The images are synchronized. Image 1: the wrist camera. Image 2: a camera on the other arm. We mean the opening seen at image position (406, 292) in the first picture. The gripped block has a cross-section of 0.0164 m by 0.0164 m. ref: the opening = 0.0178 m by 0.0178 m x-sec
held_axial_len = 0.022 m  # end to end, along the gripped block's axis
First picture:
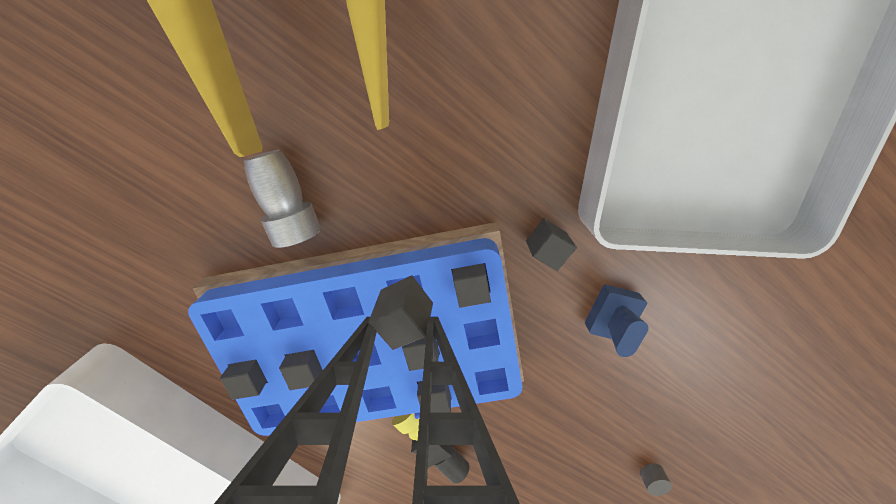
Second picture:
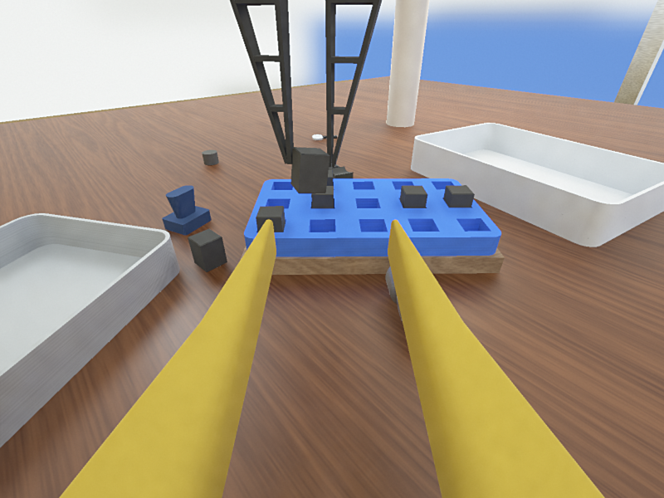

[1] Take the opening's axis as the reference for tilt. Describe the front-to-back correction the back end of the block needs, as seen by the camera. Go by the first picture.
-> Leaning toward the camera

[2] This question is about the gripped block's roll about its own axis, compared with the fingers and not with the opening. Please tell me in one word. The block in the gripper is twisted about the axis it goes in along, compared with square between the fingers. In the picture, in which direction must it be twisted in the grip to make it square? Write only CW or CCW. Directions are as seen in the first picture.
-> CW

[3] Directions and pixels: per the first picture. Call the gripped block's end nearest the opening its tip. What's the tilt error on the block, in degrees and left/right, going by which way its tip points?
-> 4.1° right

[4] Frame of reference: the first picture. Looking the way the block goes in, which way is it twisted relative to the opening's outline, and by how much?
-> Counterclockwise, 19.6°

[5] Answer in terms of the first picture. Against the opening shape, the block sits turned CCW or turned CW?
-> CCW

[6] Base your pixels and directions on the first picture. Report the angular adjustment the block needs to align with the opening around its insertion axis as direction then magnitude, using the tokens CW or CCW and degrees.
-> CW 19.6

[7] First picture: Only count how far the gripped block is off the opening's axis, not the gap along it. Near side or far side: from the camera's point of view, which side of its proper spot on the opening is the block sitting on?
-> Near side
